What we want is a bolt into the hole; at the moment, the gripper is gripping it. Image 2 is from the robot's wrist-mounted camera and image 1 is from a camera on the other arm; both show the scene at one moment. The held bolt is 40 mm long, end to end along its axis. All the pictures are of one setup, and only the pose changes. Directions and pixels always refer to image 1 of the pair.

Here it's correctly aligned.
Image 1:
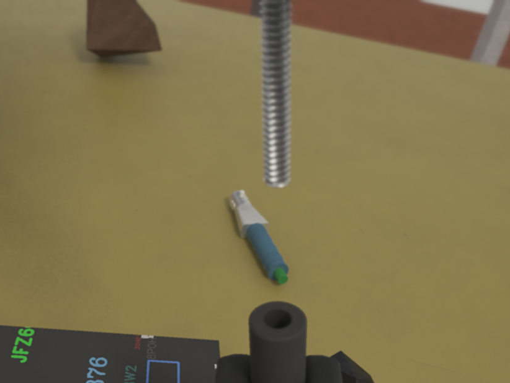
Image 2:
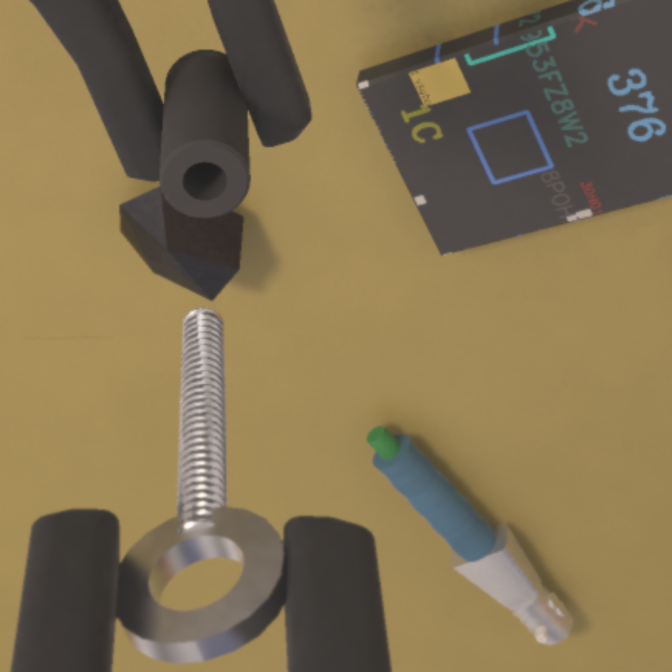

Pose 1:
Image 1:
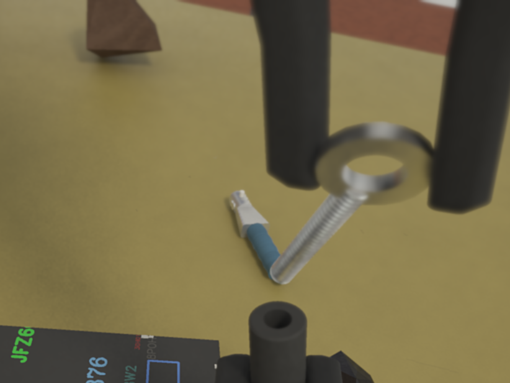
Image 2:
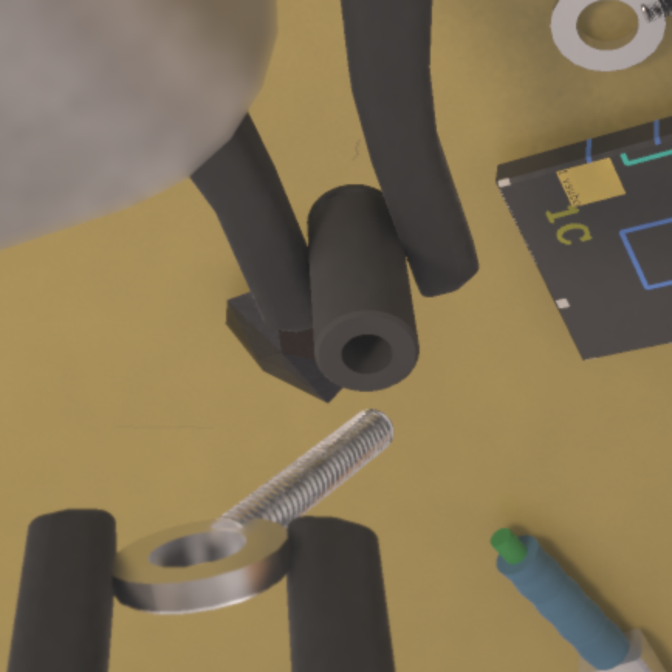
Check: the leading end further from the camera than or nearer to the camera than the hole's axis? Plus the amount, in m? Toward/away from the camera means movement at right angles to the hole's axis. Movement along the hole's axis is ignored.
0.0028 m further
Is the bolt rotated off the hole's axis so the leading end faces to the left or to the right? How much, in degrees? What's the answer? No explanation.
19° left
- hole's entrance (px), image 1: x=277, y=318
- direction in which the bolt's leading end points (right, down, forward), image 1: [-0.25, 0.45, 0.86]

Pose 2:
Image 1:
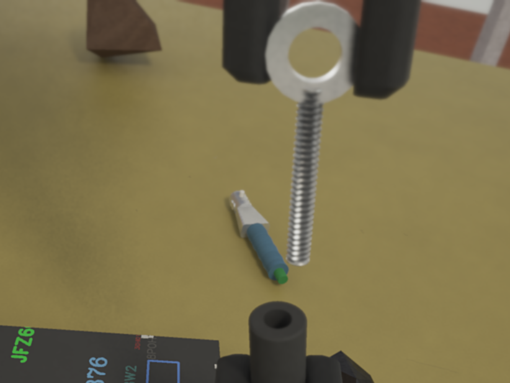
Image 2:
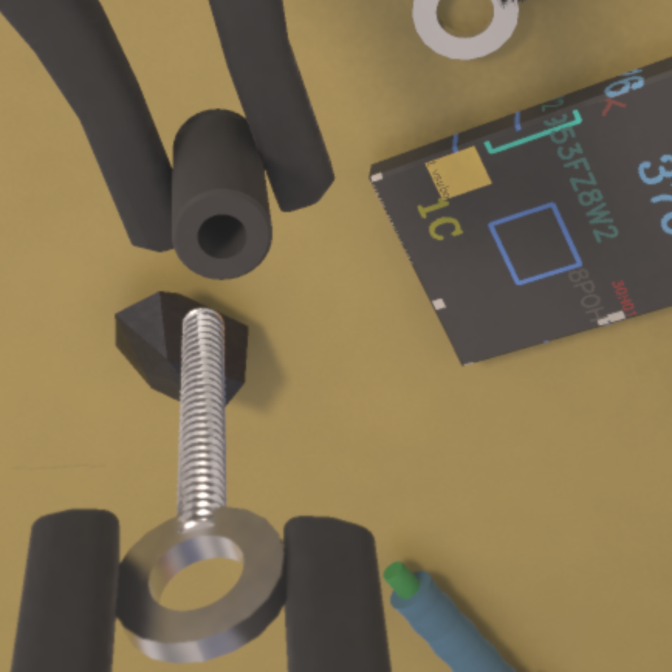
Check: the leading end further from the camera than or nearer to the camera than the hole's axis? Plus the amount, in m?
0.0038 m further
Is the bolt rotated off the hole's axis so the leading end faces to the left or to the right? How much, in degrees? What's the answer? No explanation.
3° left
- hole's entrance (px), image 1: x=277, y=318
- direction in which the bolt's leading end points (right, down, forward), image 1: [-0.01, 0.89, 0.46]

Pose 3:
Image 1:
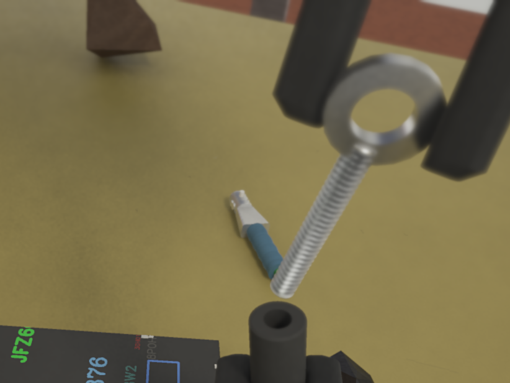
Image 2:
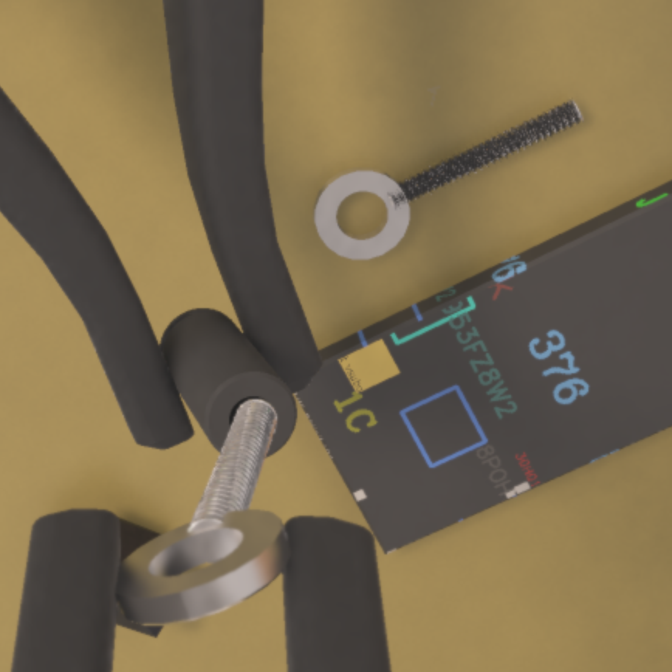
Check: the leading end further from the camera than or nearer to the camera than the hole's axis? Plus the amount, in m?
0.0049 m nearer
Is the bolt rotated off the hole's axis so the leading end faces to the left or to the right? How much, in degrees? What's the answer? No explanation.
20° left
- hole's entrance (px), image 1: x=277, y=318
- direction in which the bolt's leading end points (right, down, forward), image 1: [-0.28, 0.68, 0.68]

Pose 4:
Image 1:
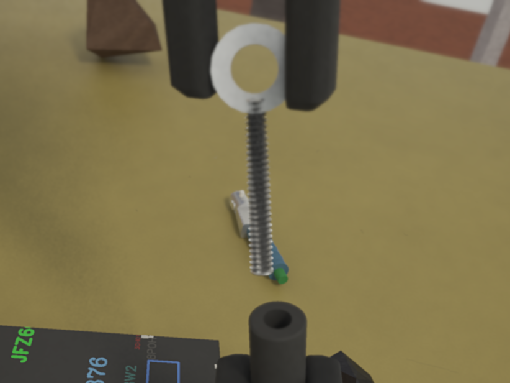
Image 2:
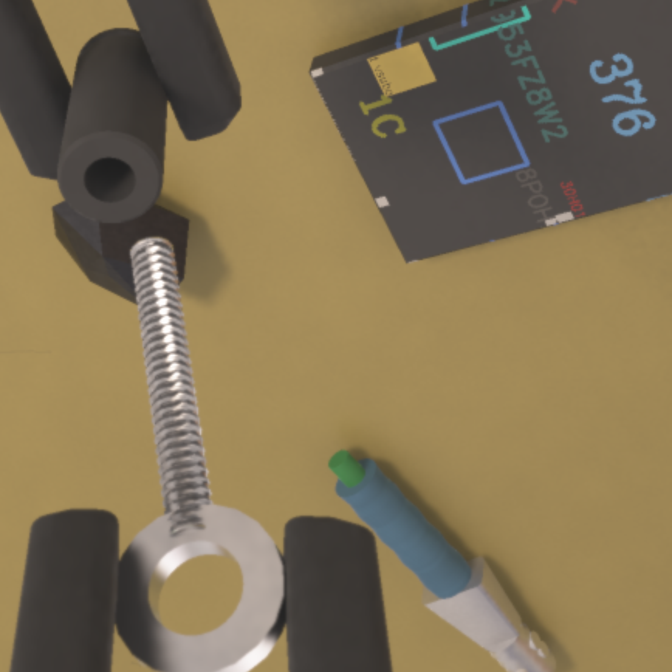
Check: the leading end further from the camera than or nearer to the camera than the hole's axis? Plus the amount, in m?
0.0048 m further
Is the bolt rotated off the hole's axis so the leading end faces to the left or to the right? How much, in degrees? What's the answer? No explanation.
1° right
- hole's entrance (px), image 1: x=277, y=318
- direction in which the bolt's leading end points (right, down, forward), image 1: [0.05, 0.97, 0.22]
